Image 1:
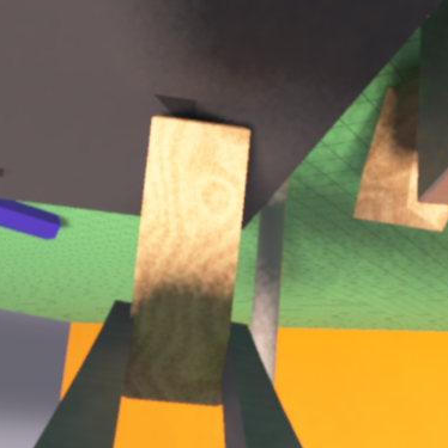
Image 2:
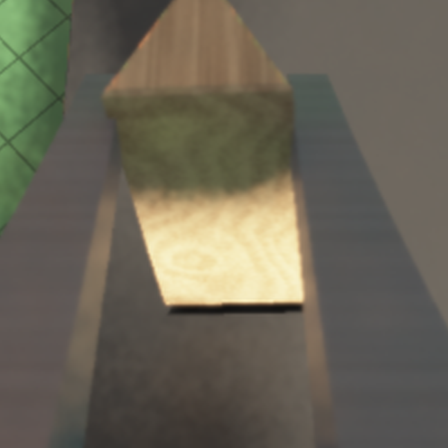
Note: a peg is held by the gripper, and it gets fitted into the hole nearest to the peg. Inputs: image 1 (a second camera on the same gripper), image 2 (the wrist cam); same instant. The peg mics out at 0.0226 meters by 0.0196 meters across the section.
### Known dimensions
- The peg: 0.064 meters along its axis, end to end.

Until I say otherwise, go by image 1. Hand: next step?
Swing the peg's back end 7° closer to the camera, pivoting on its tip. Then push it straight in.
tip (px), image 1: (198, 129)
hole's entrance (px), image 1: (200, 114)
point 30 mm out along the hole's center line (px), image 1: (187, 233)
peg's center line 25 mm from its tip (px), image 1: (187, 231)
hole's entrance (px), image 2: (237, 273)
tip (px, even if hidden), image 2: (235, 266)
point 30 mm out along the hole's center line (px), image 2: (224, 214)
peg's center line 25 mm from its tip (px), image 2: (223, 196)
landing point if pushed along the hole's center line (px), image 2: (237, 272)
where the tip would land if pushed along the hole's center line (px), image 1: (200, 114)
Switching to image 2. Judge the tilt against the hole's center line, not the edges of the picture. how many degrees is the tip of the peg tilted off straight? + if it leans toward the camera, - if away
+7°
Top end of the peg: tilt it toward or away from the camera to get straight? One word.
toward
